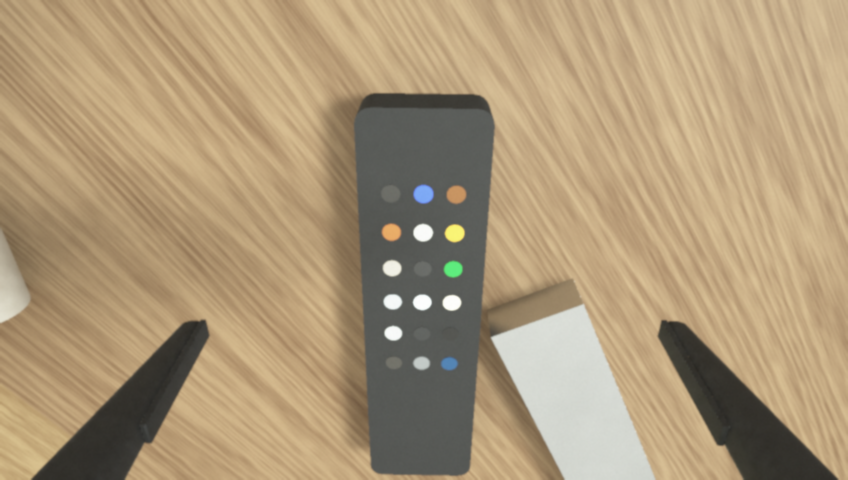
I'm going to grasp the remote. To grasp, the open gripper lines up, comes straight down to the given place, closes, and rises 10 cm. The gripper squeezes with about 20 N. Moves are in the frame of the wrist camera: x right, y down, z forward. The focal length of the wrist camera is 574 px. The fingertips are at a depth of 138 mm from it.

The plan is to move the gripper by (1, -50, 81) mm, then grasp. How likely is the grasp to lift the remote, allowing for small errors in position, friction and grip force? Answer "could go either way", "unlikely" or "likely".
likely

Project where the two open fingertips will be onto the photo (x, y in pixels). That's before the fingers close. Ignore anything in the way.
(290, 164) and (573, 163)
